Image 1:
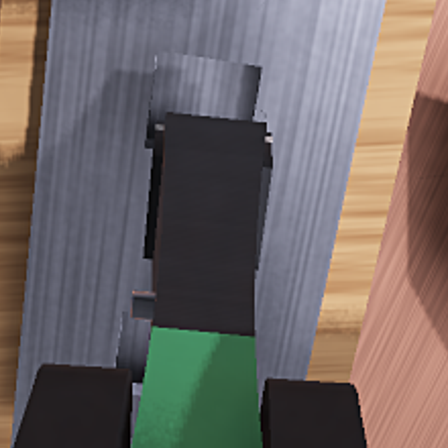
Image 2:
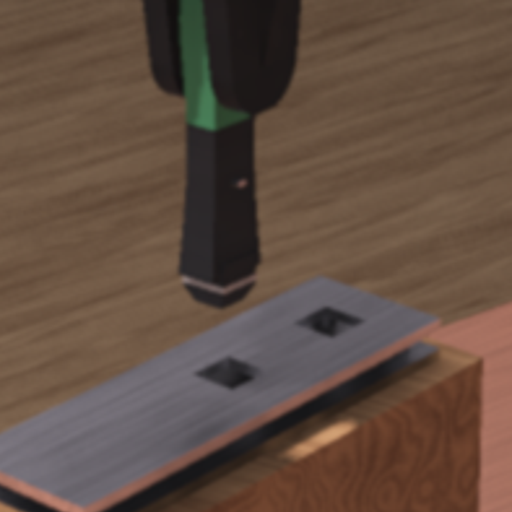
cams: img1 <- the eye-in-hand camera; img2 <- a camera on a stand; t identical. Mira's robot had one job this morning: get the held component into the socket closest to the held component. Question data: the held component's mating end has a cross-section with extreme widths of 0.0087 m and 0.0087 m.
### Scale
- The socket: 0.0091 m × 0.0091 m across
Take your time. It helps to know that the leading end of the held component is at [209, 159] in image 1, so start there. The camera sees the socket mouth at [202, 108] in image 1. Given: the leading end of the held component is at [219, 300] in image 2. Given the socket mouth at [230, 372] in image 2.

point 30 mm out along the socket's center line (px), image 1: [180, 270]
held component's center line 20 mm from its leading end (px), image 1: [201, 297]
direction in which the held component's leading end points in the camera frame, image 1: [0.01, -0.55, 0.83]
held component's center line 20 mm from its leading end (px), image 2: [220, 187]
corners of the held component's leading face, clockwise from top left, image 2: [195, 301], [217, 292], [243, 300], [221, 309]
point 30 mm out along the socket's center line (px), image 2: [228, 209]
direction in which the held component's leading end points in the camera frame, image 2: [0.00, 0.93, 0.37]
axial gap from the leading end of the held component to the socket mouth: 13 mm
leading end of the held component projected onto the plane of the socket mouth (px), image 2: [220, 373]
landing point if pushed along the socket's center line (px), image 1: [216, 96]

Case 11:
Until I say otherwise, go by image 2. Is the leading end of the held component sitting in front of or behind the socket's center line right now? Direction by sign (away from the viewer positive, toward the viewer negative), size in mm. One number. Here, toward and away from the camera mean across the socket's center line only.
0

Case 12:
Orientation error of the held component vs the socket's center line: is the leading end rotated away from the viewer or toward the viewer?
toward

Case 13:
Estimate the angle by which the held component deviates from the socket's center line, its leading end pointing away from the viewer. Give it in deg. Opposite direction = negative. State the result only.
-3.5

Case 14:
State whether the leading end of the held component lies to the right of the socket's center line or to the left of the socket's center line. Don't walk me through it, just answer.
left

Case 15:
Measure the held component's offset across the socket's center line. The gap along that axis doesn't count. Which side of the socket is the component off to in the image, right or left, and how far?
Left, 2 mm

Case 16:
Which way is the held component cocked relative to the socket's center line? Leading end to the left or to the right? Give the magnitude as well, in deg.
1.1° left

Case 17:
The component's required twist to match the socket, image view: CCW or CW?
CW

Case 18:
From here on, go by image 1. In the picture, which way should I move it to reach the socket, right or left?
left

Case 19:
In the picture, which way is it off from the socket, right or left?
right

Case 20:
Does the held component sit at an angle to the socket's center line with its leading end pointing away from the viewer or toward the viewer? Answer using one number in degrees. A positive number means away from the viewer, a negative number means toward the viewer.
-3.4

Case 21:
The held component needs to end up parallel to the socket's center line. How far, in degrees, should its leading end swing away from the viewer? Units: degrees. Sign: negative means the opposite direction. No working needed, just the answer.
3.4
